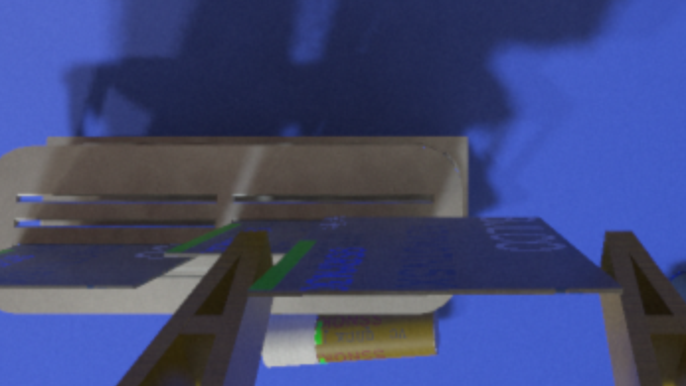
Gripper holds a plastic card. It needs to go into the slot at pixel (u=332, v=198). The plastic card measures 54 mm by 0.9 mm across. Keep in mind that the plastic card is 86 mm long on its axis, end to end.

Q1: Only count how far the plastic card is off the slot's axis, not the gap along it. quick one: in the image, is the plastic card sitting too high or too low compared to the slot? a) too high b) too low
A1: b
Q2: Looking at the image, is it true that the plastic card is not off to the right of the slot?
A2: No
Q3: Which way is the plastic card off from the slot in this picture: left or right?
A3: right
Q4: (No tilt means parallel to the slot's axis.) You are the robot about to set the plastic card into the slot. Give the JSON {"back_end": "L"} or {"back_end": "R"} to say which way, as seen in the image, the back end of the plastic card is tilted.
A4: {"back_end": "R"}
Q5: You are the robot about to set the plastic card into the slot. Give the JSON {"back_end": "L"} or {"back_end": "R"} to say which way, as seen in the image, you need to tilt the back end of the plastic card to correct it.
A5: {"back_end": "L"}
